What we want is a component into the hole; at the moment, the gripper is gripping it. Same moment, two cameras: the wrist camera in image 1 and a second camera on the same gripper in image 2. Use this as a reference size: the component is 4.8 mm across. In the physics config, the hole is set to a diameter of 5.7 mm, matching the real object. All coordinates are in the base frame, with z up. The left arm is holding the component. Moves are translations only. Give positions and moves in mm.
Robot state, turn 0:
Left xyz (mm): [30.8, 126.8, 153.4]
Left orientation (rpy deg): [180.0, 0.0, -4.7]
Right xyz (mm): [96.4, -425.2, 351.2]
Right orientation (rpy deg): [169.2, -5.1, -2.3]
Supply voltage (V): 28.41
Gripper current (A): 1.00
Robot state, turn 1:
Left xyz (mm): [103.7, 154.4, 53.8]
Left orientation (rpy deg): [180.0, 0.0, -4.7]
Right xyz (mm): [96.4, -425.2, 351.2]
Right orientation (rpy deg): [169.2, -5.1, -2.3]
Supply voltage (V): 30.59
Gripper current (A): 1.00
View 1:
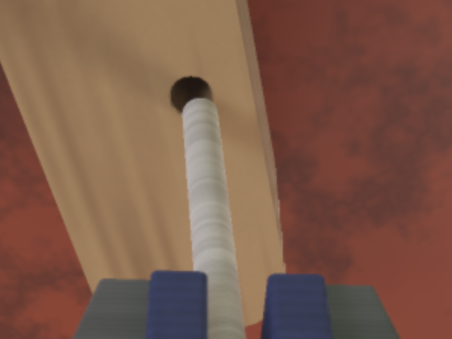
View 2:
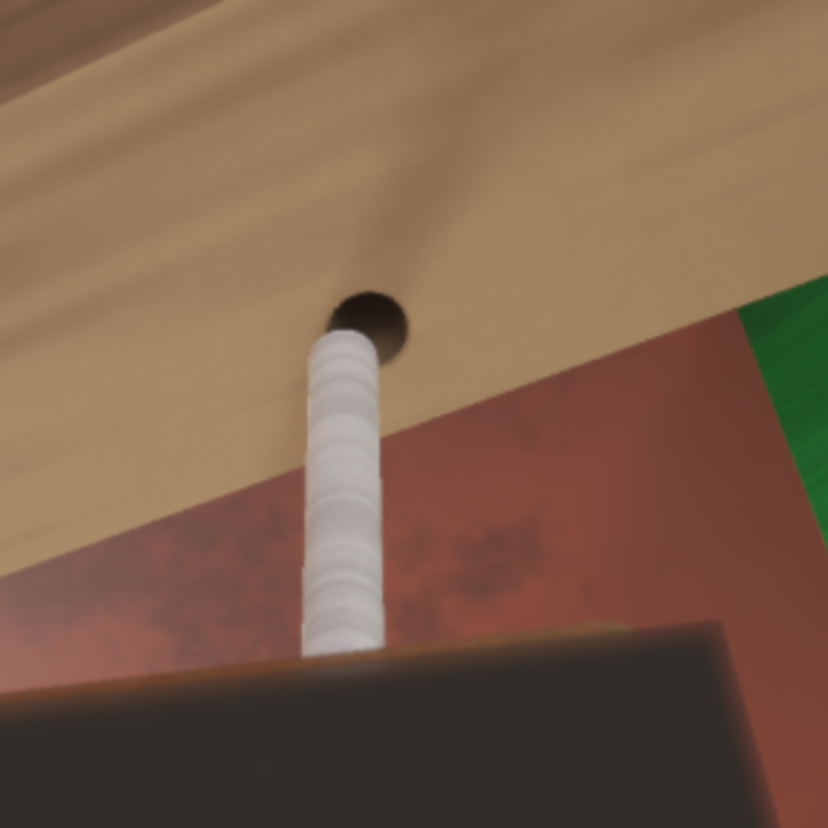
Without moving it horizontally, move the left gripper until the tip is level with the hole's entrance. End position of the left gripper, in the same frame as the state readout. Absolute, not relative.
[103.7, 154.4, 52.6]
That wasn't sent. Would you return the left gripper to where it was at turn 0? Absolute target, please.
[30.8, 126.8, 153.4]
